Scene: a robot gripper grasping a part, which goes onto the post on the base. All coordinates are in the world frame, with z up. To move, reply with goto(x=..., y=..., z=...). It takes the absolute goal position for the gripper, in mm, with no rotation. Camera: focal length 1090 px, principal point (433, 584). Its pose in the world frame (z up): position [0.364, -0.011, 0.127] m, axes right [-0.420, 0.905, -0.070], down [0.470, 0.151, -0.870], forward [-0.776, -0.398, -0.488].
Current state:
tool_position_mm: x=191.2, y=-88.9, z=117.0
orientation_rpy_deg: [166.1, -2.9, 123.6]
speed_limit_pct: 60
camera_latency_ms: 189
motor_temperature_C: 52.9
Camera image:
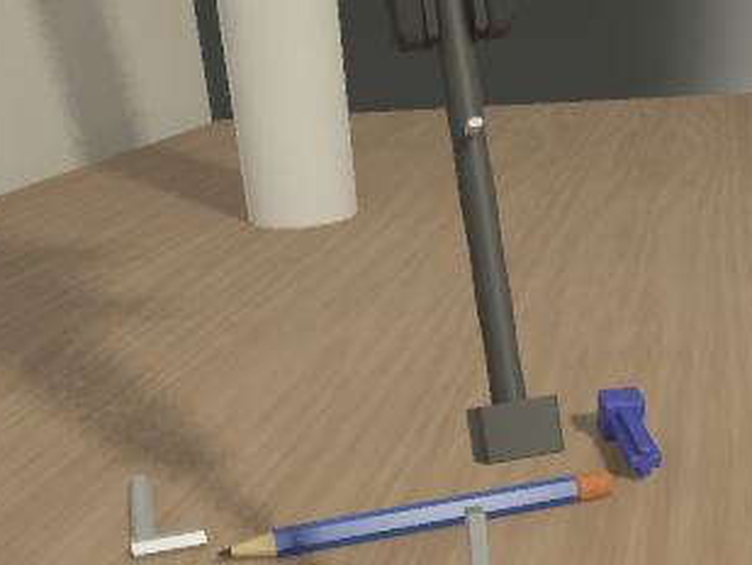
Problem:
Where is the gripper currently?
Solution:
x=191.2, y=-88.9, z=117.0
